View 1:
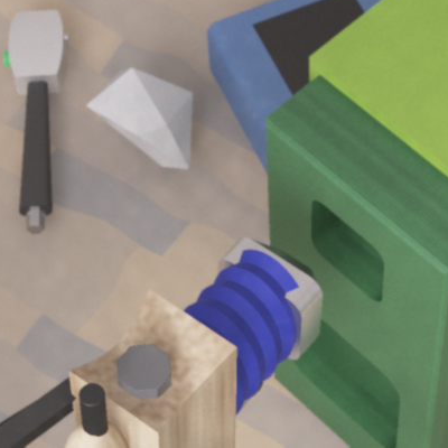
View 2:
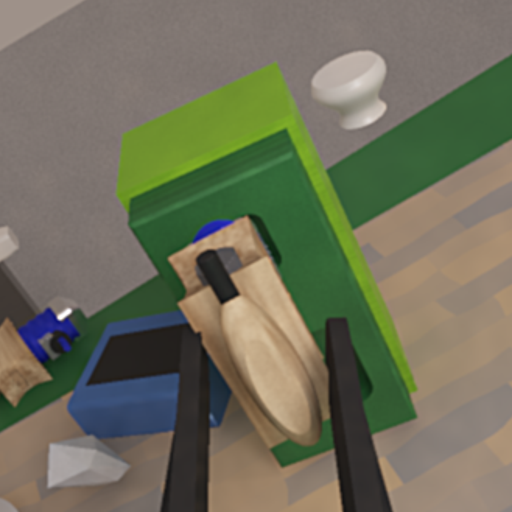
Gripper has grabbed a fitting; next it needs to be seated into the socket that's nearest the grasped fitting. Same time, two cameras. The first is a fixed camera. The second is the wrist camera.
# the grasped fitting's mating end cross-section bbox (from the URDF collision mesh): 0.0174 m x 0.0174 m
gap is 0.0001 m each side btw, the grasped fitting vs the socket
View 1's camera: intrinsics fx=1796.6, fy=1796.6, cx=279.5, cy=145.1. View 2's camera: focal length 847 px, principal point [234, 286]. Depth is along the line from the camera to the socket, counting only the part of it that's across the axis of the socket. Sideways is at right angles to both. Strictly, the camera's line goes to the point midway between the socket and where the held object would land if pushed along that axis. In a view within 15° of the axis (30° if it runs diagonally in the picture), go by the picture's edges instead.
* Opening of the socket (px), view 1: [347, 251]
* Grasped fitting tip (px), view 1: [293, 272]
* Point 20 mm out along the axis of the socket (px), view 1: [265, 321]
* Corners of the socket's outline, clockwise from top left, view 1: [311, 194], [384, 256], [381, 307], [311, 247]
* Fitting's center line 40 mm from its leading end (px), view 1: [142, 436]
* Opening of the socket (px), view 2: [239, 252]
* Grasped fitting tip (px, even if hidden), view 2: [228, 254]
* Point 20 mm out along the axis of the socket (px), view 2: [245, 298]
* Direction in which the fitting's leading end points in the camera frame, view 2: [-0.16, -0.45, 0.88]
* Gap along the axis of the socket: 13 mm
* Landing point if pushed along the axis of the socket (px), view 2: [225, 226]
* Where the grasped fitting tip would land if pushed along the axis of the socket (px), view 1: [347, 226]

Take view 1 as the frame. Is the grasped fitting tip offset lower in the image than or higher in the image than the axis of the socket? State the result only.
Higher

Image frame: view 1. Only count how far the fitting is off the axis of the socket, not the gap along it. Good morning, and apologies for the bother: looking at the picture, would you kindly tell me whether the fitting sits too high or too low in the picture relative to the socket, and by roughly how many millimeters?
Too high, by 3 mm

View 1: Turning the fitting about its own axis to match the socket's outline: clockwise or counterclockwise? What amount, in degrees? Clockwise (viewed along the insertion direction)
Clockwise, 1 degree

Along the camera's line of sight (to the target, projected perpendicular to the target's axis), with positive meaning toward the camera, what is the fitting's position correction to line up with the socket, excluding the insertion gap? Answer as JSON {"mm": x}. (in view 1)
{"mm": -8}

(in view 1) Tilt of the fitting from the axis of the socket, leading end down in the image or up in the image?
Up

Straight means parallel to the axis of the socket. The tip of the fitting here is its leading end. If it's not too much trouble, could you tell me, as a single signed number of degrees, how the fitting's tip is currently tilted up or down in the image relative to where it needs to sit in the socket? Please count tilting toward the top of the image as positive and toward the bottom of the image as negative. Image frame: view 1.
+6°

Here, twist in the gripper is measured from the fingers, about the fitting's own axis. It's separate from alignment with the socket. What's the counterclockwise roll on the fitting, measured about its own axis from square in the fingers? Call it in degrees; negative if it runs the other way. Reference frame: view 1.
23

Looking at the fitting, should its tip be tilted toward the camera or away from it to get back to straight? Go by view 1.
toward

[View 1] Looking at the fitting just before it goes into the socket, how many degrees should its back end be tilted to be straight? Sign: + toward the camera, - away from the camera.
-7°
